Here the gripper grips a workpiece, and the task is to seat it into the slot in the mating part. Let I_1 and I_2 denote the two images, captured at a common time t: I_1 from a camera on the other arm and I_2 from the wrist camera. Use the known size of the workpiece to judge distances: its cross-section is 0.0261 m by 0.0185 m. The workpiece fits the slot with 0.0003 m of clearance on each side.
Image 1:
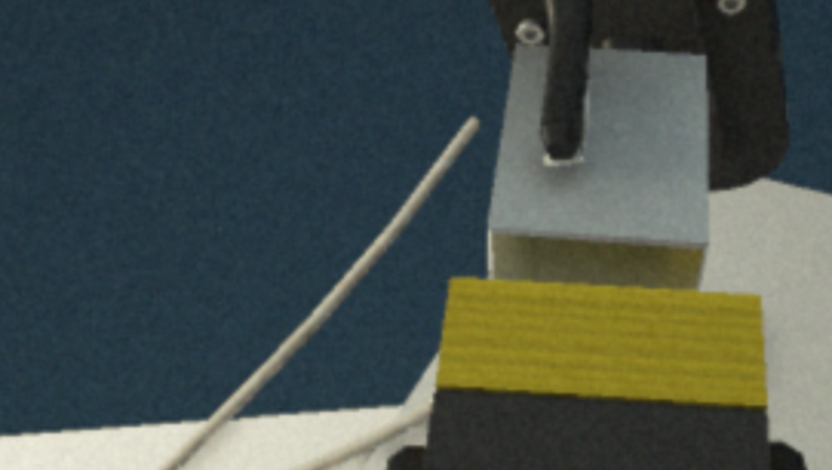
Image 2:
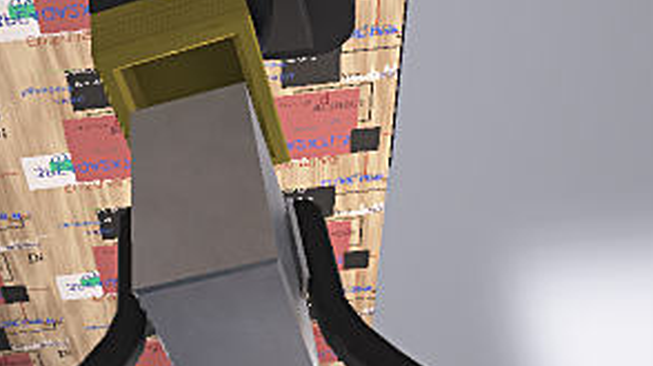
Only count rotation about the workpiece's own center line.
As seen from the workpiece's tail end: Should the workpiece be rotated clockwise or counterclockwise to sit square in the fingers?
Clockwise
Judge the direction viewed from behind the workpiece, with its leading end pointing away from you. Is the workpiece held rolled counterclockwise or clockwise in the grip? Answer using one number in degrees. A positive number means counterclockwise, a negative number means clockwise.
16
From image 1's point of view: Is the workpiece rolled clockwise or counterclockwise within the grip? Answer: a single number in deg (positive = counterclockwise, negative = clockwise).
-16
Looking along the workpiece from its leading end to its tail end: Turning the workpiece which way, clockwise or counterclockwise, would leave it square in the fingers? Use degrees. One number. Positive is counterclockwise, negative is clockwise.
16
